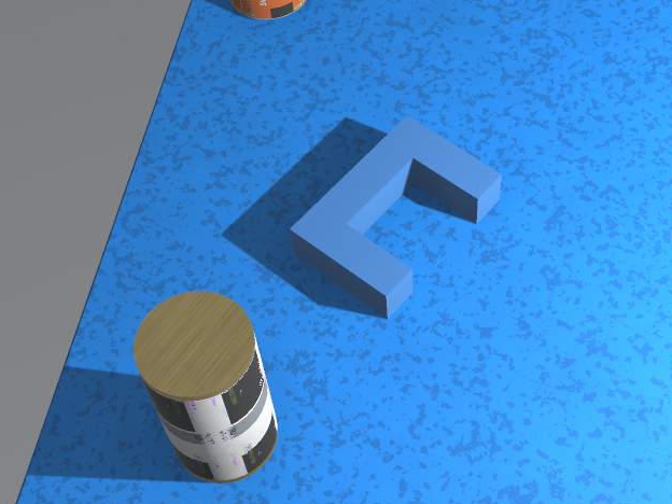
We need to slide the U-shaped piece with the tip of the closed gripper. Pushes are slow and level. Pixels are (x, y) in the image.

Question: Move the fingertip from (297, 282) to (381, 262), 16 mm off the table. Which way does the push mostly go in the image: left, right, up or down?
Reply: right

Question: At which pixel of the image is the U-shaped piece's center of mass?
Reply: (388, 207)

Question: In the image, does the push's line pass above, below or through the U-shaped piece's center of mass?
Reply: Below it

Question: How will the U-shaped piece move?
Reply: It slides, and turns counterclockwise by about 20° (seen from above).
